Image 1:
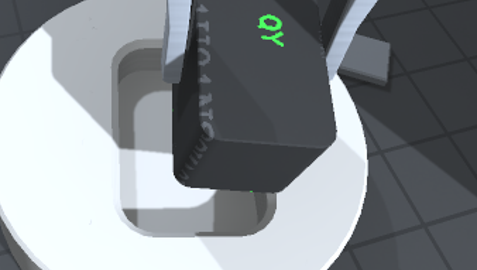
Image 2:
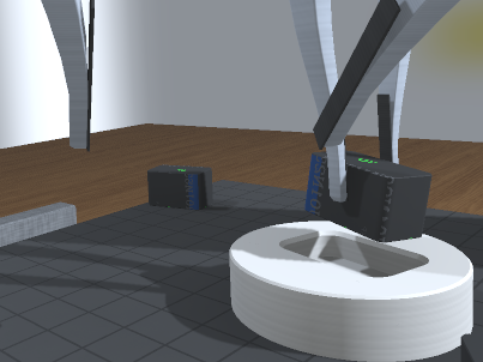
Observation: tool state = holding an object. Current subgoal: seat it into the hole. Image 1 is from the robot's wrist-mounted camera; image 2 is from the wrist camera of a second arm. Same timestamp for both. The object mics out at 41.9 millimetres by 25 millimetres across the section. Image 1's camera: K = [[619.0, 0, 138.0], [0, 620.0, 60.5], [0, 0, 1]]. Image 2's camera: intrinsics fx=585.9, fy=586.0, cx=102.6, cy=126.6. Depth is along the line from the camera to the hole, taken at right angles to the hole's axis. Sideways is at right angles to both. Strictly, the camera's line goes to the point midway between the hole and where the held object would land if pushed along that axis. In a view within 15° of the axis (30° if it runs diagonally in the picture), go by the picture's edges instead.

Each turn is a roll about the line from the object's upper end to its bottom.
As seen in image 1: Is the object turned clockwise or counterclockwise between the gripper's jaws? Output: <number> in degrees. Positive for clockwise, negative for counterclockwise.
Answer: 3

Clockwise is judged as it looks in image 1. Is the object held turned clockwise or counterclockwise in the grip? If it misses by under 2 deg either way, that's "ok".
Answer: Clockwise

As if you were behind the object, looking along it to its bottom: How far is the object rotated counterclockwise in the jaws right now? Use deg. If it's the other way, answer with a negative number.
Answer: -3

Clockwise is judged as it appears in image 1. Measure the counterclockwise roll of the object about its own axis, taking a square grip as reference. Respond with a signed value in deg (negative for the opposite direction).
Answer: -3
